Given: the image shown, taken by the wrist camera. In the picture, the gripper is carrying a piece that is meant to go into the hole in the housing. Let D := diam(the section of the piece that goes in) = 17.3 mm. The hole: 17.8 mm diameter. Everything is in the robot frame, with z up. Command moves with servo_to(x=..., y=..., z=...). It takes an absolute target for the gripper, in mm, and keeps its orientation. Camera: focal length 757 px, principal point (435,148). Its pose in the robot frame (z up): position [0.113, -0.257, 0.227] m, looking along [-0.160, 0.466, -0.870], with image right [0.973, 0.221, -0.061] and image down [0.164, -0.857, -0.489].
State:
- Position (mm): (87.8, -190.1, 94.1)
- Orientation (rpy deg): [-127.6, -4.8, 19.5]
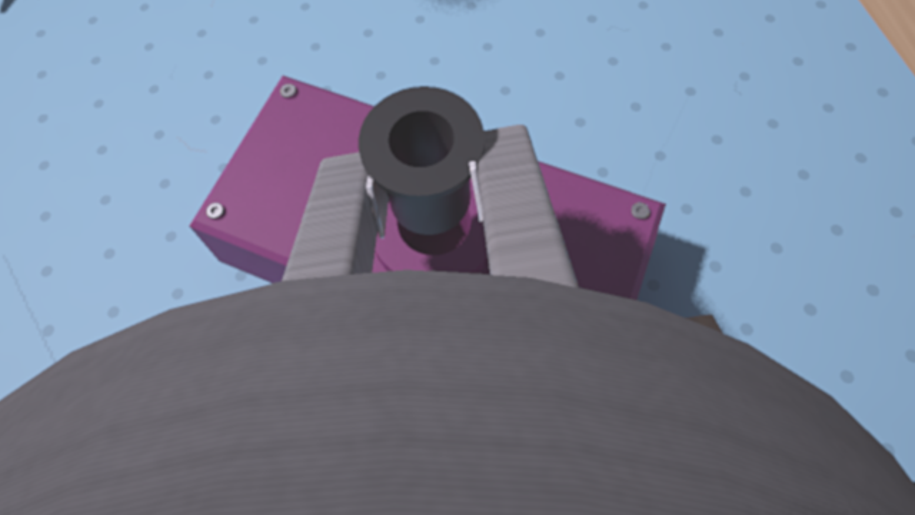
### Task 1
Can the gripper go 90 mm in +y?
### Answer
servo_to(x=87.8, y=-100.1, z=94.1)
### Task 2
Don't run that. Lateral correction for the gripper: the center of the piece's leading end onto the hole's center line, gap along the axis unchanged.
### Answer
servo_to(x=86.2, y=-185.9, z=94.1)
